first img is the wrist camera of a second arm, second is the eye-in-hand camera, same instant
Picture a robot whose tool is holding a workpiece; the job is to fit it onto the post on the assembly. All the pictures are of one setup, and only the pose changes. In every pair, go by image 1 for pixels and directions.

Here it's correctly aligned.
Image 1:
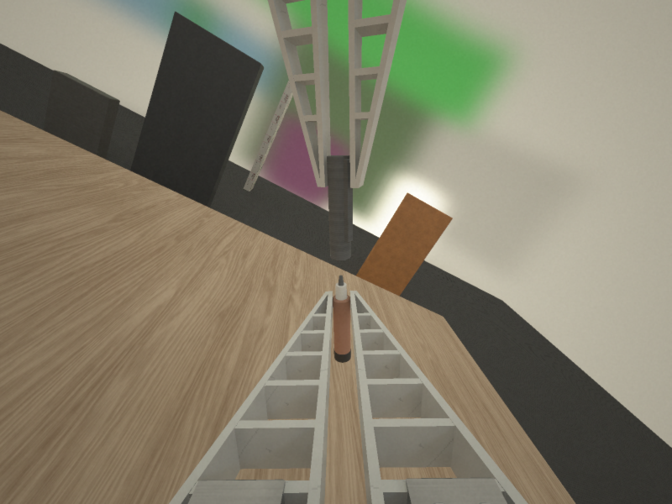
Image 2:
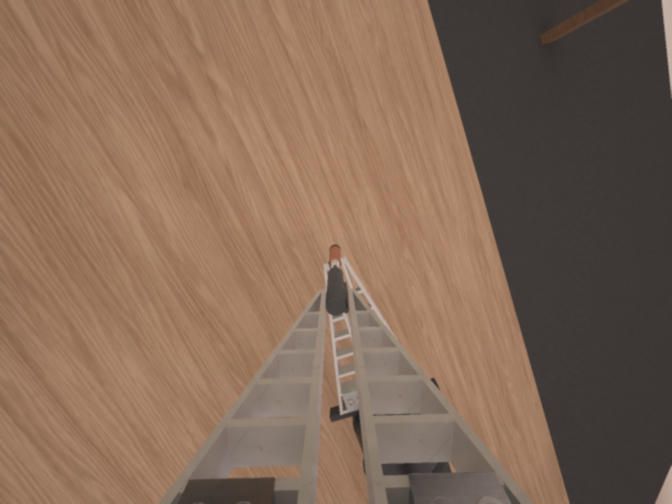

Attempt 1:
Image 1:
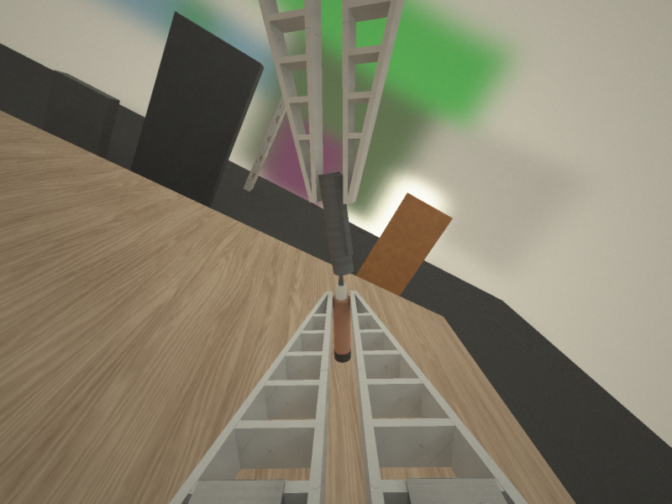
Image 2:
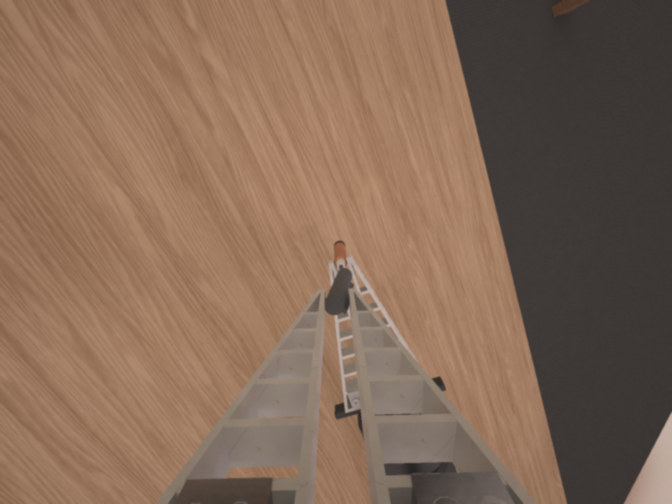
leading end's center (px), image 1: (343, 272)
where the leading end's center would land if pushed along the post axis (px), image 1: (343, 278)

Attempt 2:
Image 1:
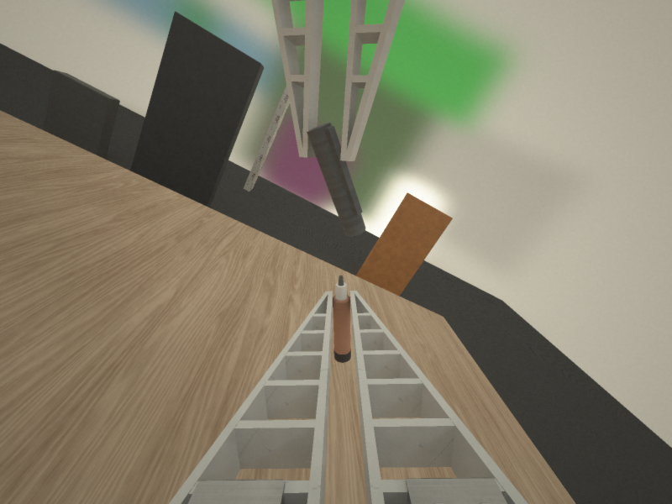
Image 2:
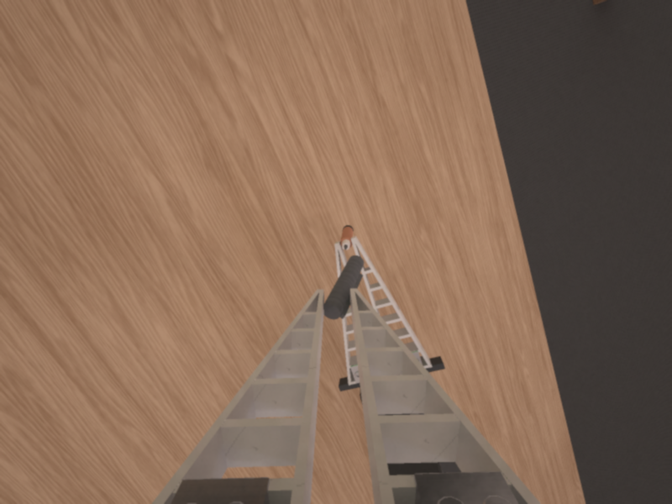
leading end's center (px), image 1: (355, 231)
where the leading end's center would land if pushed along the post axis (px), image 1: (355, 278)

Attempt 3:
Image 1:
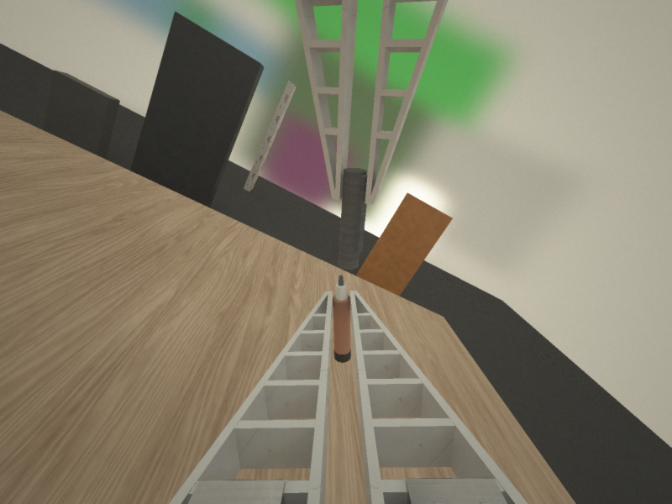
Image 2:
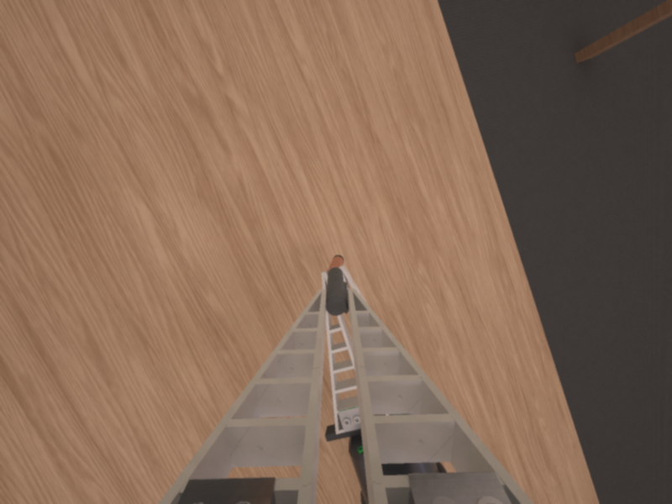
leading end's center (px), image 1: (348, 264)
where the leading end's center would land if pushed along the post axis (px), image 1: (348, 273)

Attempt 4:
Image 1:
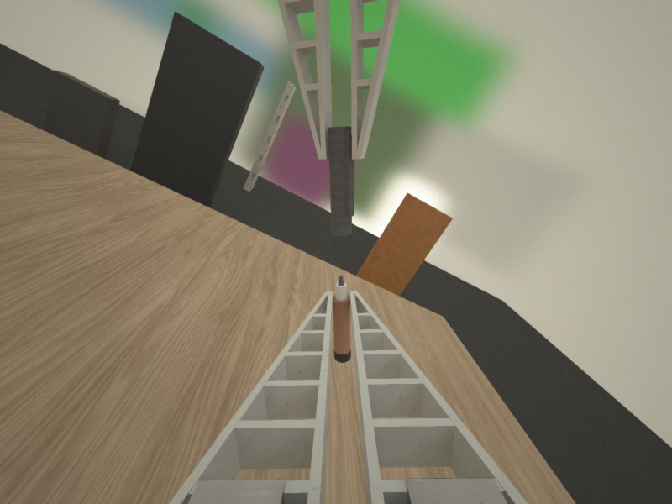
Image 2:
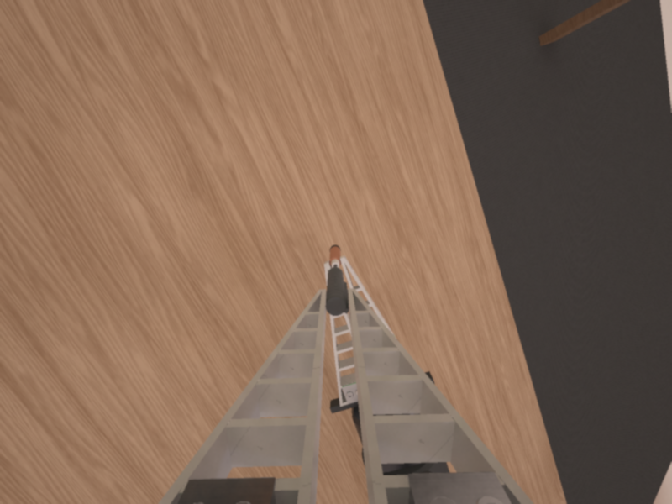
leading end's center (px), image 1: (341, 233)
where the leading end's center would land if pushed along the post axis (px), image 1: (342, 273)
